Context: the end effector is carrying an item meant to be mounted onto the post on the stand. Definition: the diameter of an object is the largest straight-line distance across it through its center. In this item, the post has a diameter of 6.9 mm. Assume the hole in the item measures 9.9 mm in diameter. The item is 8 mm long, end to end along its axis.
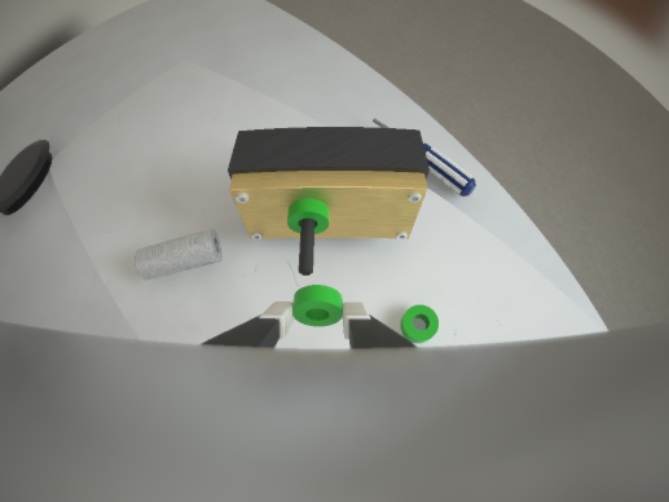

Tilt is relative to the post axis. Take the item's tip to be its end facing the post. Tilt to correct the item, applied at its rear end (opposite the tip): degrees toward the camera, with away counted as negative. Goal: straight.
-13.2°

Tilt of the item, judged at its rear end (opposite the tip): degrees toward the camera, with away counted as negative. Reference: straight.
13.2°

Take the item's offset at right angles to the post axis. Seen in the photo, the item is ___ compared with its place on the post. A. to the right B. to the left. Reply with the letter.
A

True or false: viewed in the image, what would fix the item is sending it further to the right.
False

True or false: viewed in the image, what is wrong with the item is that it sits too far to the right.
True

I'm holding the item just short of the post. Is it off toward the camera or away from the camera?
It's off toward the camera.

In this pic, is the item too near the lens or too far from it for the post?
Too near
